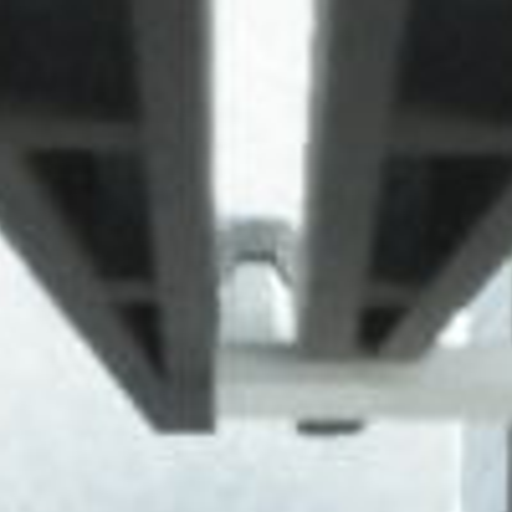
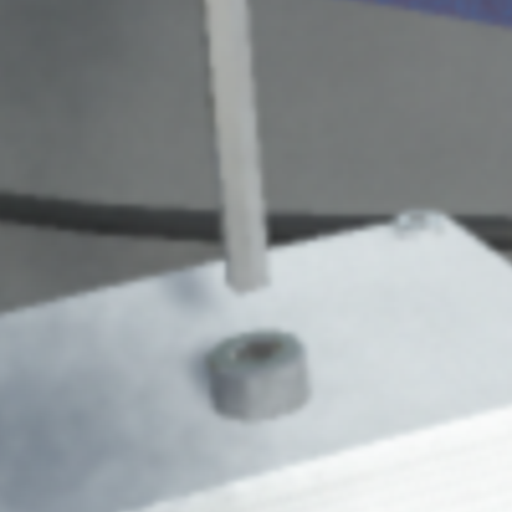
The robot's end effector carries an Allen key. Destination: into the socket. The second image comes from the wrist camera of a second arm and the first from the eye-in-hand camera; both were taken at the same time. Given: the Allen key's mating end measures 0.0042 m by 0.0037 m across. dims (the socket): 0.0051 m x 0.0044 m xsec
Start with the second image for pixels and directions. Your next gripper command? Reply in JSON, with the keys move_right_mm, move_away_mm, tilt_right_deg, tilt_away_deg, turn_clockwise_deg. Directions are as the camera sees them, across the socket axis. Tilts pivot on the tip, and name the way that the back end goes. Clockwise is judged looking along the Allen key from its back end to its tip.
{"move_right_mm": 0.0, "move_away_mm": -0.1, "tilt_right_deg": 0, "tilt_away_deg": 0, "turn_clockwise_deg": 0}

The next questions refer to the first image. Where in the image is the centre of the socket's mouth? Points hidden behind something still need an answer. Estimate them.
[255, 284]

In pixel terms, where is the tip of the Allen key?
[254, 291]

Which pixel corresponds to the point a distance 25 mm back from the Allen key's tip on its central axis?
[255, 320]

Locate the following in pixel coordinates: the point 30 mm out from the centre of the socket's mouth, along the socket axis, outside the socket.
[256, 318]

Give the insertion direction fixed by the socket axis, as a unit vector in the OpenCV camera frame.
[0.00, -0.21, 0.98]

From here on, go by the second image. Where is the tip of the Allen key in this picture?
[248, 286]

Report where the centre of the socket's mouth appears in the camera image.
[256, 349]

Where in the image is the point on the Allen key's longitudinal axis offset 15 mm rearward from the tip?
[233, 132]

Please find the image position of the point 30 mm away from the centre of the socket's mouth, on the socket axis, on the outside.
[226, 41]

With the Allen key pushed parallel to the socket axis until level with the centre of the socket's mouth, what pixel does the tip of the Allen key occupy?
[255, 349]

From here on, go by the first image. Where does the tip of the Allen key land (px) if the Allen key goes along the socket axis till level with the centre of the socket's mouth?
[254, 284]

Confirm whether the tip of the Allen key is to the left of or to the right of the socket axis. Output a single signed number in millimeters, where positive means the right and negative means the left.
-0.1
